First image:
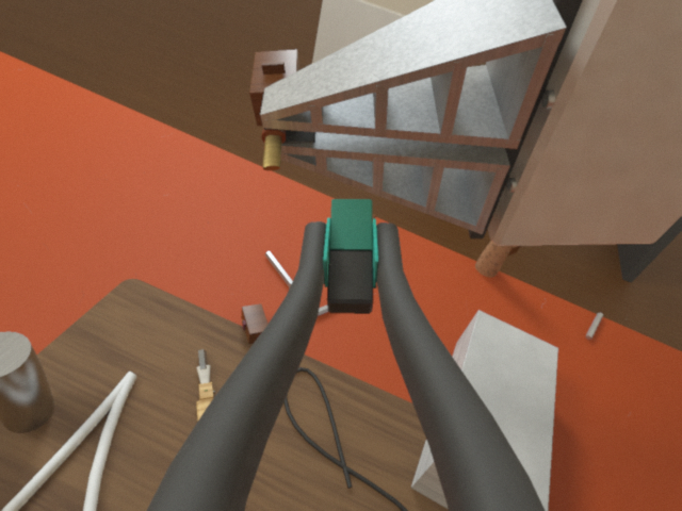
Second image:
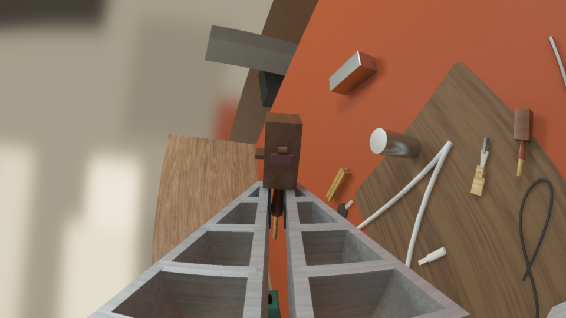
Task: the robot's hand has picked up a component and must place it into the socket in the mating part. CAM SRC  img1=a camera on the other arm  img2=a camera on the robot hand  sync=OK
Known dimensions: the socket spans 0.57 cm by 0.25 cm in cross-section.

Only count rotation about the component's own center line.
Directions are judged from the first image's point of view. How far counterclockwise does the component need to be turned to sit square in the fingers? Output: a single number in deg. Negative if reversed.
0
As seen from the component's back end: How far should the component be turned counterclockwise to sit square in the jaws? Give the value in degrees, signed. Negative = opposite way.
0
